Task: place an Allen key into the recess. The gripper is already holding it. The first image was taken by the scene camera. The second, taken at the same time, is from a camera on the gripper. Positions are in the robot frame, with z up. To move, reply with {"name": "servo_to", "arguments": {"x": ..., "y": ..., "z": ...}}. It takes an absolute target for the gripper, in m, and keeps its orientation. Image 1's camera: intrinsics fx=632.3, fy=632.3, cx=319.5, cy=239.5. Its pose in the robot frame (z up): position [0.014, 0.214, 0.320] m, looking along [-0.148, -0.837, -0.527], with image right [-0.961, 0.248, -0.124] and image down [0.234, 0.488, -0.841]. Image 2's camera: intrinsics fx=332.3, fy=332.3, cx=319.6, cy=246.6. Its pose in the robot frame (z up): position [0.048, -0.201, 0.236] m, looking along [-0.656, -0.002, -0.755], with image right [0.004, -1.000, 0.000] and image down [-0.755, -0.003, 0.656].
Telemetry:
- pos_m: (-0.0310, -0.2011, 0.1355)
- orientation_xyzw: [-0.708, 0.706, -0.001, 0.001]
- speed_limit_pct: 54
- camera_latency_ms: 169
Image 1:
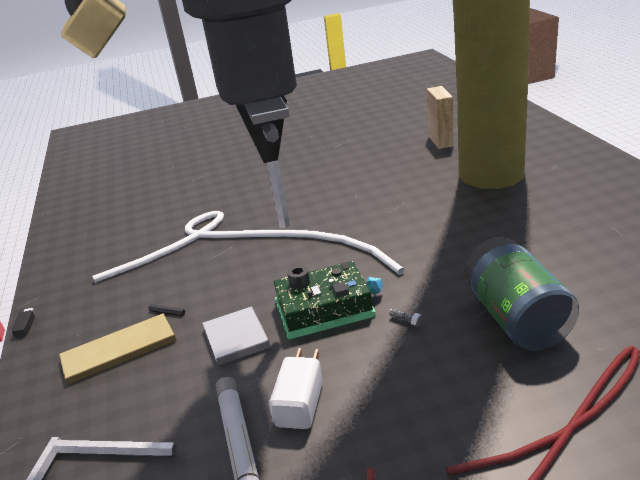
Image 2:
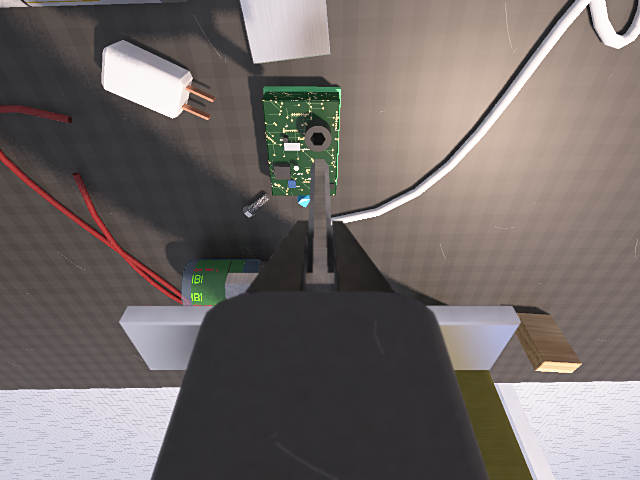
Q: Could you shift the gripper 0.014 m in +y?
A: {"name": "servo_to", "arguments": {"x": -0.0310, "y": -0.1871, "z": 0.1355}}

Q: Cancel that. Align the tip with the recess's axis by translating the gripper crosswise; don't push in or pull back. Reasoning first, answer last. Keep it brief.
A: Now at (-0.0310, -0.2011, 0.1355)
Move by (-0.0038, 0.0012, 0.0000)
x: -0.0310 - 0.0038 = -0.0348
y: -0.2011 + 0.0012 = -0.1999
z: 0.1355 + 0.0000 = 0.1355
So: {"name": "servo_to", "arguments": {"x": -0.0348, "y": -0.1999, "z": 0.1355}}
